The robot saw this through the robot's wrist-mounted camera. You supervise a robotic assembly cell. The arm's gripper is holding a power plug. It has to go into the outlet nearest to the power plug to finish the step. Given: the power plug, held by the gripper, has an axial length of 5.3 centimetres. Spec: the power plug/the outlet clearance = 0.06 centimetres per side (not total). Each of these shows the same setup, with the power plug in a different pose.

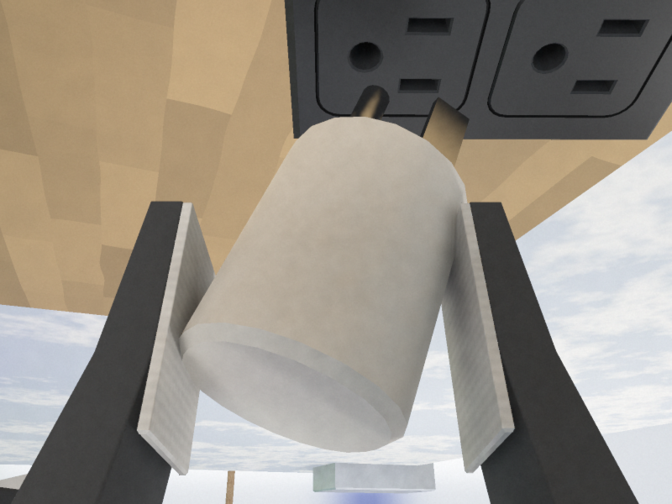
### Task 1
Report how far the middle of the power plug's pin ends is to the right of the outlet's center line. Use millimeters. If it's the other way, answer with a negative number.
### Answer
0.2
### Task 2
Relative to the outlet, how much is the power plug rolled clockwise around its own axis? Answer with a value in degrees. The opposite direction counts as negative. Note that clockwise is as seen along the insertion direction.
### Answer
27

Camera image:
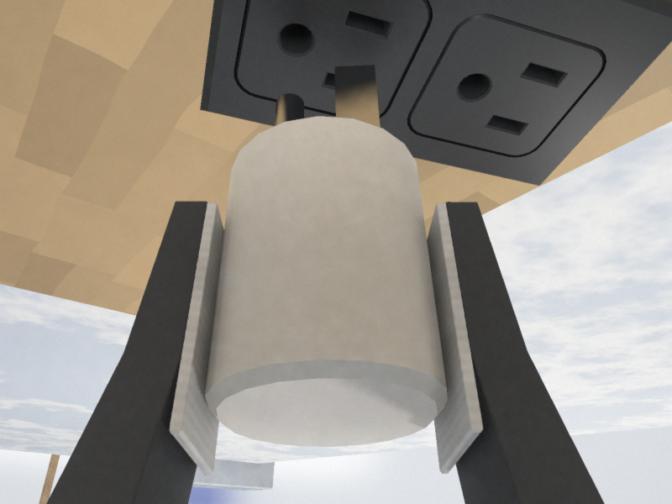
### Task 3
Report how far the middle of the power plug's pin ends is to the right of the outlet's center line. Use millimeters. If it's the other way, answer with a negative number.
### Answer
-0.6
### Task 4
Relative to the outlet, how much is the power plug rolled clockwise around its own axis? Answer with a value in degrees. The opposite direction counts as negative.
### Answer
-20

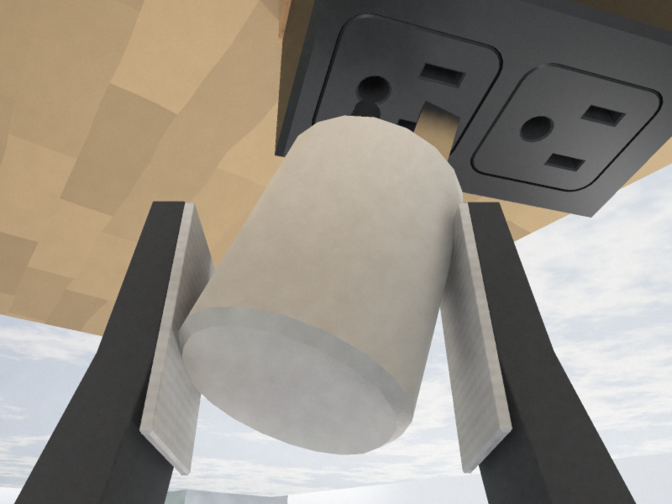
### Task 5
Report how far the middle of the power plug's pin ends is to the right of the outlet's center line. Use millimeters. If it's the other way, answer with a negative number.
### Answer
-1.5
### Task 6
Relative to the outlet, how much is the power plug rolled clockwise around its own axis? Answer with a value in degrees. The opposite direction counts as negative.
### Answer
2

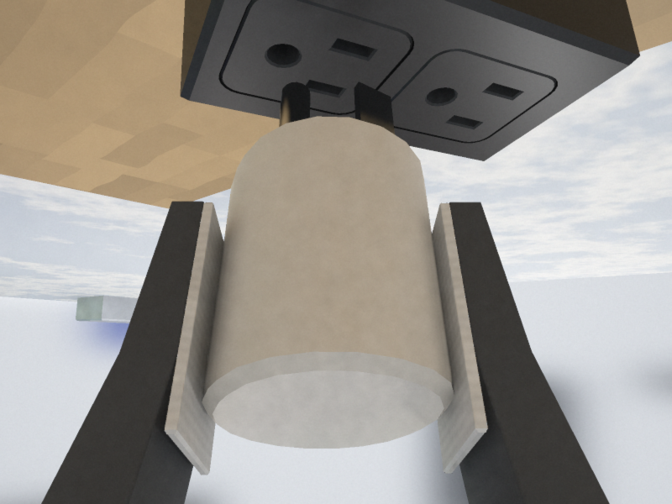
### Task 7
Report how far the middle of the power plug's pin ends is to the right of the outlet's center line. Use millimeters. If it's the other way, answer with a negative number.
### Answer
2.2
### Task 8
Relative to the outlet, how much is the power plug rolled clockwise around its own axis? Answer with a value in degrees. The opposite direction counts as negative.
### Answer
5
